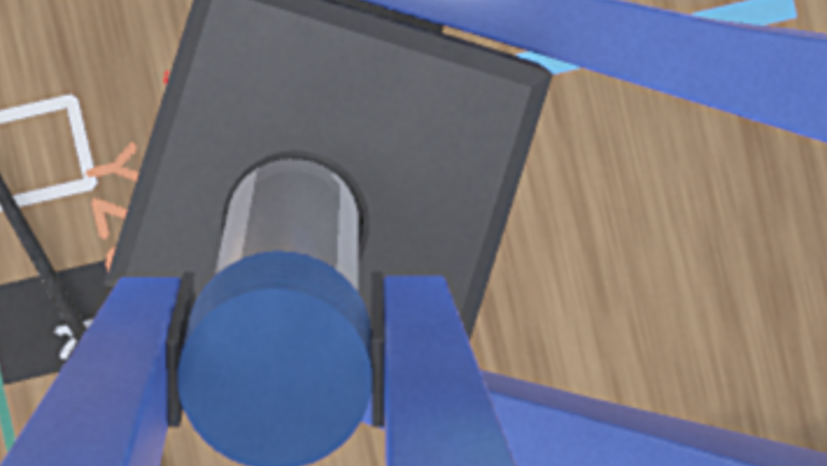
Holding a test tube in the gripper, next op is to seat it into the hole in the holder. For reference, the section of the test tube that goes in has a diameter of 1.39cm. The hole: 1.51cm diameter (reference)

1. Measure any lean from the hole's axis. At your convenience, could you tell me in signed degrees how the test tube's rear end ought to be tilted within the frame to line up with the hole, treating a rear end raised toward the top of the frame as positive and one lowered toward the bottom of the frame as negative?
+11°
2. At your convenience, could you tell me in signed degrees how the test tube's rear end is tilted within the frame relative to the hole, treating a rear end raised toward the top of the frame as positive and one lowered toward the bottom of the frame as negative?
-11°
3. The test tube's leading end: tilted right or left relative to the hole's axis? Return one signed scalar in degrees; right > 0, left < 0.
1
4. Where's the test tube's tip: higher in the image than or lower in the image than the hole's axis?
Higher
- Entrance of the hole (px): [295, 224]
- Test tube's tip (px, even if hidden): [293, 218]
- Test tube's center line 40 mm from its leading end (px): [275, 378]
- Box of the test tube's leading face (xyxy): [235, 162, 351, 272]
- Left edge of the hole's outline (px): [228, 224]
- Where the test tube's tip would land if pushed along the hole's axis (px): [295, 207]
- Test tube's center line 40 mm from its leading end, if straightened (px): [279, 290]
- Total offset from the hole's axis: 1.9 mm
